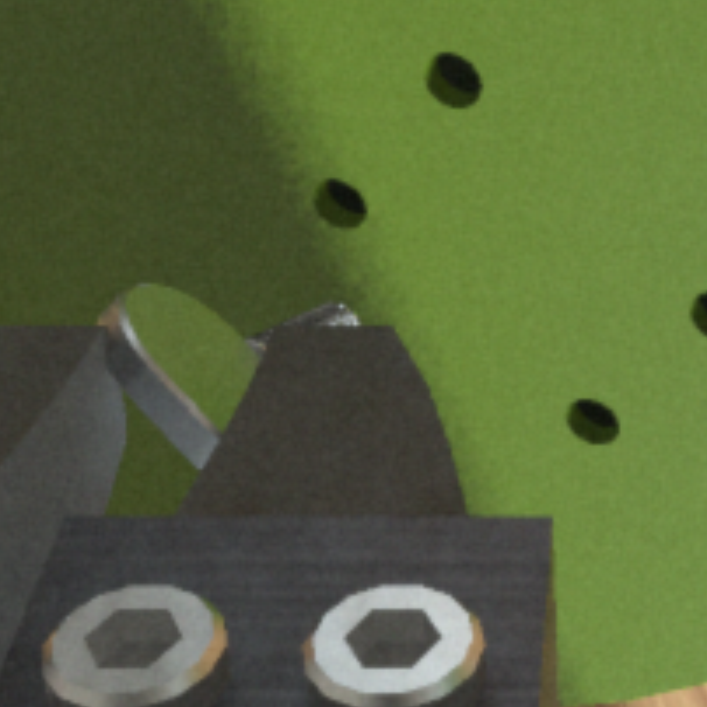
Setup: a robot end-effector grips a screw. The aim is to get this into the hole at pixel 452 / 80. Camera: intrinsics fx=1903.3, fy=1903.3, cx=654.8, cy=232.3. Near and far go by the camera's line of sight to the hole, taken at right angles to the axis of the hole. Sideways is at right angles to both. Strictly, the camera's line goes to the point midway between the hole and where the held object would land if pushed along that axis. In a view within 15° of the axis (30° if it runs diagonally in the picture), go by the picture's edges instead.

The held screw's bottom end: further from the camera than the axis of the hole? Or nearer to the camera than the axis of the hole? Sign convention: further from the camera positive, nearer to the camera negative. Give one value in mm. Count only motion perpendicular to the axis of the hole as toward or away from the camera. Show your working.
Tip at (334, 330), hole at (452, 80)
Gap along the axis ≈ 23.8 mm
Pushed straight in, it lands at (468, 157)
Its miss has a component of 49.5 px further from the camera
Scale that way ≈ 10.36 px/mm
Offset = 49.5 / 10.36 = 4.8 mm
=> 4.8

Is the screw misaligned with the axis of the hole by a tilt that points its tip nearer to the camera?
no
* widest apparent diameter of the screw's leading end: 59 px
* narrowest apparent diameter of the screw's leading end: 54 px
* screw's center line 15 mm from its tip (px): (240, 377)
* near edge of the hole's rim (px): (468, 60)
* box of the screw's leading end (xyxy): [307, 301, 362, 359]
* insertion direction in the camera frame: [0.30, -0.52, 0.80]
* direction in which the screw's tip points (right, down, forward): [0.21, -0.13, 0.97]
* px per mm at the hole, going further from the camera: 10.6
